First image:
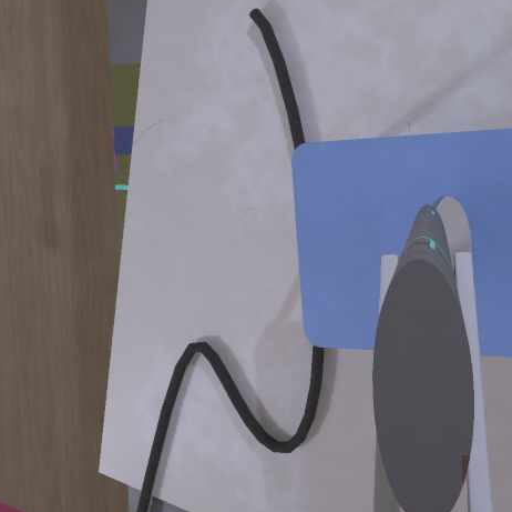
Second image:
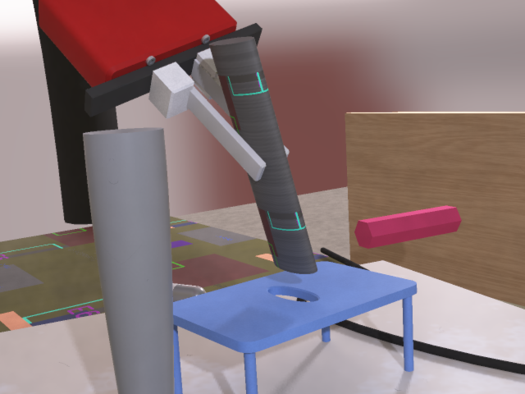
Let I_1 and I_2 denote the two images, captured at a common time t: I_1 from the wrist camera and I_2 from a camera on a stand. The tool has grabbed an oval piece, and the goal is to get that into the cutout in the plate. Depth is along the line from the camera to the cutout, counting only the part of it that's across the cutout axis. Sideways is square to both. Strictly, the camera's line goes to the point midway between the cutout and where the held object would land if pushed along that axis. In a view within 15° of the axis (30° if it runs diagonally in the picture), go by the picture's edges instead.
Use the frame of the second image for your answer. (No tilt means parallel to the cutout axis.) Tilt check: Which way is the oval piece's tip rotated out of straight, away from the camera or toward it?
The tip is rotated 12° away from the camera.
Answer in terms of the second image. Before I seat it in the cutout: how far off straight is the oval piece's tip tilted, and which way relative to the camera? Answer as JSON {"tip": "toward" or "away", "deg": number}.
{"tip": "away", "deg": 12}
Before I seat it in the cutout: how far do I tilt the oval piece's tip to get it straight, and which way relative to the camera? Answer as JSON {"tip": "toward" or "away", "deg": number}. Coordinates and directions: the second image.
{"tip": "toward", "deg": 12}
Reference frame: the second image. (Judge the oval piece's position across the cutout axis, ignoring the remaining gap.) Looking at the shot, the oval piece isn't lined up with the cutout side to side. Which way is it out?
Right
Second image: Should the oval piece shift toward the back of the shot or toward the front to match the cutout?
Toward the front
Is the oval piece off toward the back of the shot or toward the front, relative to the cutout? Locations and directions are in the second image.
Toward the back
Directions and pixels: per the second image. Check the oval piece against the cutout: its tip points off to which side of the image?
Right
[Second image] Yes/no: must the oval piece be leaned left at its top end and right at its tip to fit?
no
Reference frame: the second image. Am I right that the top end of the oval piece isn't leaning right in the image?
Yes
